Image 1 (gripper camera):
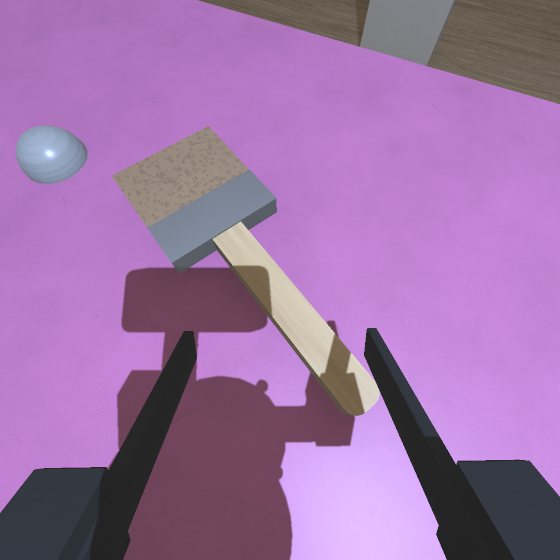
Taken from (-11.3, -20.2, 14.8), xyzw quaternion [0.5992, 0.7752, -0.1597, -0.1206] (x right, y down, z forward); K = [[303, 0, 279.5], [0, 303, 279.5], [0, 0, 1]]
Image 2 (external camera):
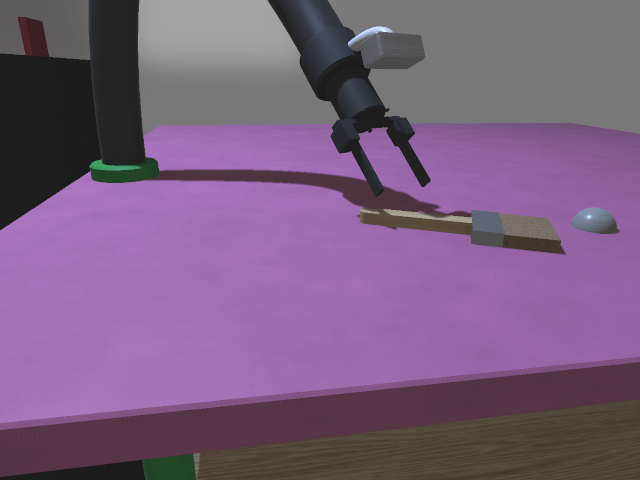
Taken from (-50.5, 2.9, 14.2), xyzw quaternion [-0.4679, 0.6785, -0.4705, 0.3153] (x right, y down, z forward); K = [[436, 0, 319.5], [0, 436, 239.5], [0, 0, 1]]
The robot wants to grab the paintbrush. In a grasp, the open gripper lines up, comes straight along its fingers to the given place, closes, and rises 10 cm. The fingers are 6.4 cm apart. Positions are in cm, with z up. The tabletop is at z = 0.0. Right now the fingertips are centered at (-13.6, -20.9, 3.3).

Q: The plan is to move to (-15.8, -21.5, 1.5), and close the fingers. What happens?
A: It slips out of the fingers as they lift.

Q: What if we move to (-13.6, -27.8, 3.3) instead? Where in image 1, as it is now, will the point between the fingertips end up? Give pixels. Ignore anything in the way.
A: (114, 299)

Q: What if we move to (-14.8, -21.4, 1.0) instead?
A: (274, 324)

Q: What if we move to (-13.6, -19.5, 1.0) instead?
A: (310, 360)

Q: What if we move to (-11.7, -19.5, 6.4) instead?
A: (312, 400)

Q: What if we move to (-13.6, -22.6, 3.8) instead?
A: (235, 327)

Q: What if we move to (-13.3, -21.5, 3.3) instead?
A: (261, 345)
